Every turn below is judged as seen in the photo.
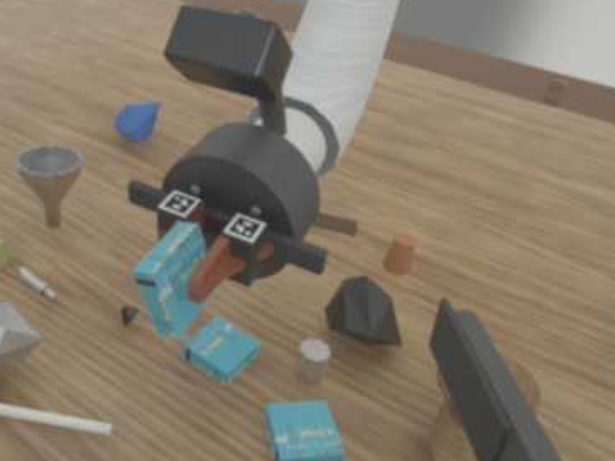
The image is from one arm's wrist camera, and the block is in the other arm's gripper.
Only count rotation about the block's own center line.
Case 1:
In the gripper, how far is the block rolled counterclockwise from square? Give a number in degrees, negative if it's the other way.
19

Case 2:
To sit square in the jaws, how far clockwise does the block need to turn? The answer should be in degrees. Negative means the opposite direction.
19
